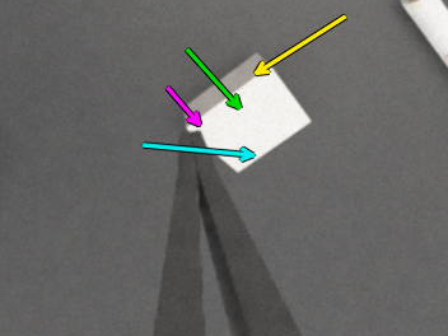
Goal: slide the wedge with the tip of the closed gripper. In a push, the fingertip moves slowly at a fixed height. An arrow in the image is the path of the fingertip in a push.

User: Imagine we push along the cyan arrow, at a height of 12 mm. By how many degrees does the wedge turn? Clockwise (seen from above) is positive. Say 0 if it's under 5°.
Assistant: -32
